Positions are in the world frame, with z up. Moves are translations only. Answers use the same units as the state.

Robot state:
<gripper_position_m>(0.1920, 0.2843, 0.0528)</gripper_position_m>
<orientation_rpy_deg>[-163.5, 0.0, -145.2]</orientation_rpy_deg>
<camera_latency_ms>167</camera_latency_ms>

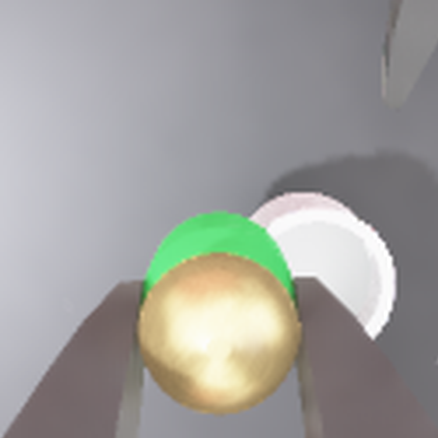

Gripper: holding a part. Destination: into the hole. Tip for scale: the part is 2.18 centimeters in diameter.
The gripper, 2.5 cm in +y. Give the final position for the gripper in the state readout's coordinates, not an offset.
(0.1920, 0.3093, 0.0528)
